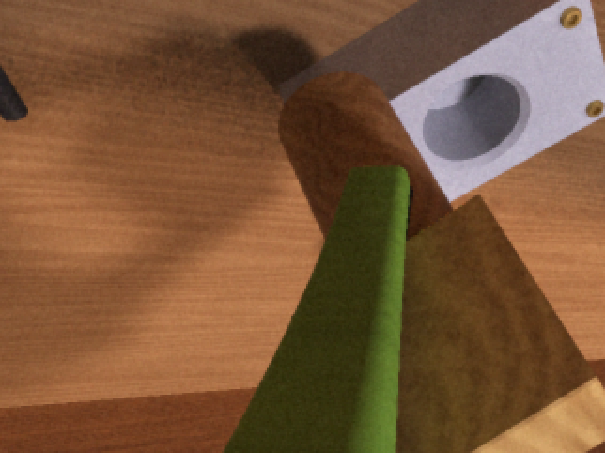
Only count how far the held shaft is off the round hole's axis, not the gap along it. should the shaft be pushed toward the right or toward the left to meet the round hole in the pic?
toward the right

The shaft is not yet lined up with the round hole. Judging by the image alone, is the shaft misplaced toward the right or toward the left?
Toward the left

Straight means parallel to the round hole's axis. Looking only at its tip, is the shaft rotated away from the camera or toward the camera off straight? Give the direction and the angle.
Toward the camera, 3°

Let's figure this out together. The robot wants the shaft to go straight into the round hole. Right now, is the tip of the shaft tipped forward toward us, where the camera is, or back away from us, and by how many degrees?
Forward toward us, 3 degrees.

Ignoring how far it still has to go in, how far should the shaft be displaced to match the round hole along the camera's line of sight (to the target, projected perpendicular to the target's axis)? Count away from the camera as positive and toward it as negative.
+23 mm

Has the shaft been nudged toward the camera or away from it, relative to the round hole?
Toward it

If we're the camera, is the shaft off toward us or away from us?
toward us

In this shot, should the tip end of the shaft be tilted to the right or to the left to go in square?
It should be tilted to the right.
